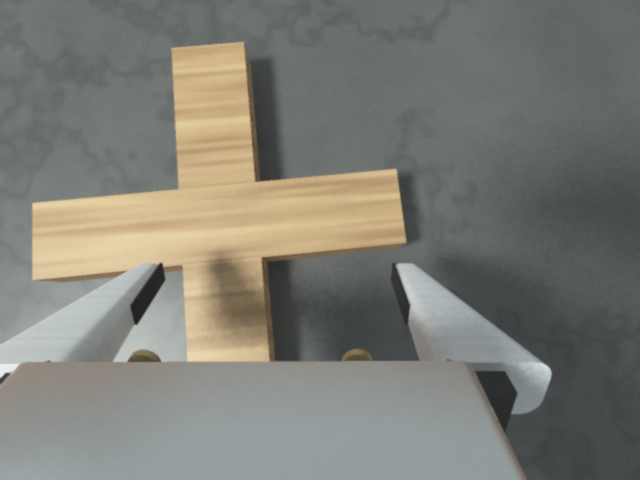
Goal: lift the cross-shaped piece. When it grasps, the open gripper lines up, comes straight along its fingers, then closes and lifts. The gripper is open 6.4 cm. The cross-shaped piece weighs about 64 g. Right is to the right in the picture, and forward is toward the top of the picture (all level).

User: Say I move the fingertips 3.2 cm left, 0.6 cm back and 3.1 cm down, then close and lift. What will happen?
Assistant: It's held firmly, and lifts cleanly.

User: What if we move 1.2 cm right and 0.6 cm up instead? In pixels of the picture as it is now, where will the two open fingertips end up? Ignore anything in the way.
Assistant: [202, 269] and [441, 269]

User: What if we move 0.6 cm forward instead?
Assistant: [165, 250] and [390, 250]

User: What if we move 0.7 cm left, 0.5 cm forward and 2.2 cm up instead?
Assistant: [99, 243] and [380, 243]

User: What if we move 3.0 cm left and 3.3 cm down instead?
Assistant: [114, 277] and [291, 277]

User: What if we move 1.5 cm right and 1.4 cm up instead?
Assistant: [203, 266] and [462, 267]
